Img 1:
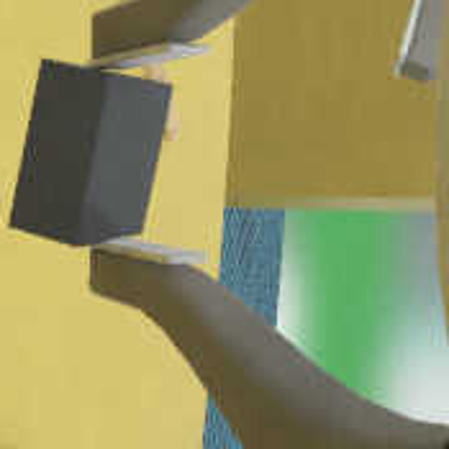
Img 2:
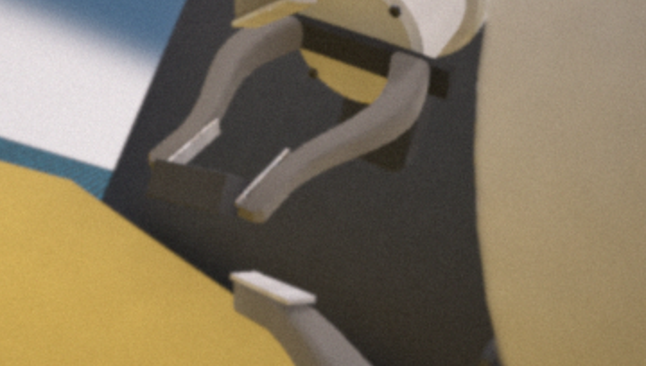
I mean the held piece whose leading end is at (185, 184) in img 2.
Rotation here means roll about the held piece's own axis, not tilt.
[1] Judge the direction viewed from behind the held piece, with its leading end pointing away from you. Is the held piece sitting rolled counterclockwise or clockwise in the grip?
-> Clockwise
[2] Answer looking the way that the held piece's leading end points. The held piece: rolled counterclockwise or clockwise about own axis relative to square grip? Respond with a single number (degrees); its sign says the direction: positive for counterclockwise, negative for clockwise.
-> -12
